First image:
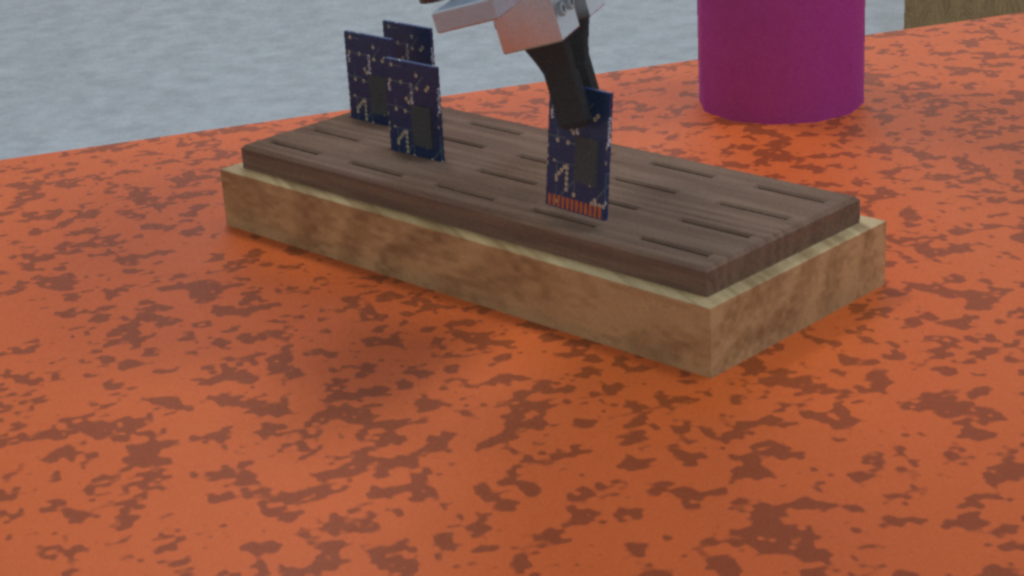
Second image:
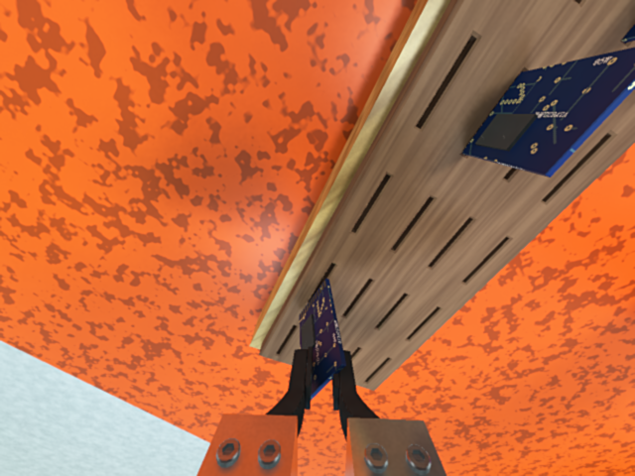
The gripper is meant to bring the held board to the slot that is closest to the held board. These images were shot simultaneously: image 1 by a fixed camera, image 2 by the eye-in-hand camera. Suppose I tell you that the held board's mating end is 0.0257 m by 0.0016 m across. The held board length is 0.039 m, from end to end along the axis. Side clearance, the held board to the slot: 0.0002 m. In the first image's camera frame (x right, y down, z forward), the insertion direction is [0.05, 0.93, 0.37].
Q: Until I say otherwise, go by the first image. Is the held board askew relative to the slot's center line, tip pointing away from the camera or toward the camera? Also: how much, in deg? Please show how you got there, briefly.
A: If it were straight, the held board would be seen about 71° from end-on
It's seen about 76° from end-on
Its rear end leans 76 - 71 = 5° away from the camera, so its tip points toward the camera
=> toward, 5 deg
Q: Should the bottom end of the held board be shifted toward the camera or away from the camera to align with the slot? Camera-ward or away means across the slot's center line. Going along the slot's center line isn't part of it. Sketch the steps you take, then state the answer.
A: The first image: tip at (576, 212), slot at (564, 217)
The second image: tip at (313, 297), slot at (320, 285)
Let g be the gap along the axis, d the offset away from the first image's camera, and s the offset to the right in the first image
s ≈ 3.7 mm
In the first image it looks 1.4 mm out along the axis: 0.94 g + 0.33 d = 1.4
In the second image it looks -3.4 mm across the axis (right is positive): 0.96 d + 0.29 s = -3.4
Solving: g = 3.1 mm, d = -4.7 mm
=> away
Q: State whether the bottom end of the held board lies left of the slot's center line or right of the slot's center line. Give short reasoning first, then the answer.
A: Tip at (576, 212), slot at (564, 217)
Gap along the axis ≈ 3.1 mm
Pushed straight in, it lands at (576, 221)
Its miss has a component of 11.8 px right
Scale that way ≈ 3.23 px/mm
Offset = 11.8 / 3.23 = 3.7 mm
=> right
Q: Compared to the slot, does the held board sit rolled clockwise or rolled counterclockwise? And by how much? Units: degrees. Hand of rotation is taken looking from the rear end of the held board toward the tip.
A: clockwise, 4 deg
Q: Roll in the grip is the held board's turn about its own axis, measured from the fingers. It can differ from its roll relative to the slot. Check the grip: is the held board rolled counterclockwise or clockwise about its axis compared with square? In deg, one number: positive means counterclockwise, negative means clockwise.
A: -30
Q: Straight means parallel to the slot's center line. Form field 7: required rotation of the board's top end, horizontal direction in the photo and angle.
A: Left, 4°
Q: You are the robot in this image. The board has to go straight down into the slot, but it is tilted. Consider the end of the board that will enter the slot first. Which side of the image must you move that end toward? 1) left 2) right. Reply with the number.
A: 2
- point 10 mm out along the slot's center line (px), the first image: (563, 186)
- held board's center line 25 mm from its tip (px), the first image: (579, 132)
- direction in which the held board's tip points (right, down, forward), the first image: [-0.03, 0.96, 0.29]
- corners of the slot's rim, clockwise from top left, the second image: (331, 263), (335, 265), (311, 304), (307, 303)
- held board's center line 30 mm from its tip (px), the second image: (319, 359)
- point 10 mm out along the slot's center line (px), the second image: (320, 300)
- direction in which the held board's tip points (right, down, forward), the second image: [-0.09, -0.51, 0.86]
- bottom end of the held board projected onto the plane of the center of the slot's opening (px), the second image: (313, 293)
